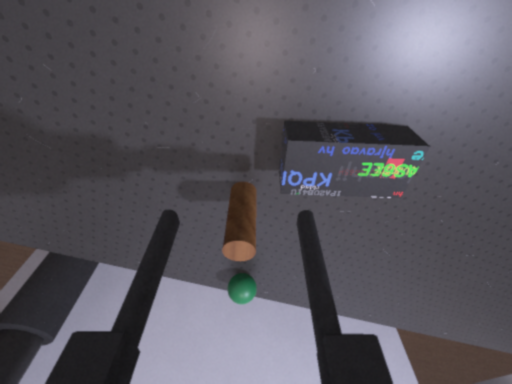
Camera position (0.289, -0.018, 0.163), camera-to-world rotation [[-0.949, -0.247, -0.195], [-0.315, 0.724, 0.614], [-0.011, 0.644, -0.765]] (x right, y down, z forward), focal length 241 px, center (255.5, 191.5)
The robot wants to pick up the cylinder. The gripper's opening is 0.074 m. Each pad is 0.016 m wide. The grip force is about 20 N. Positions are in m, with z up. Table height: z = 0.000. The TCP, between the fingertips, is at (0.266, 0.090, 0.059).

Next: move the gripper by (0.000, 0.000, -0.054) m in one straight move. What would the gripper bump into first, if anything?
The box

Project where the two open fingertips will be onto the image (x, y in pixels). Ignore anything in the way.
(196, 169) and (288, 169)
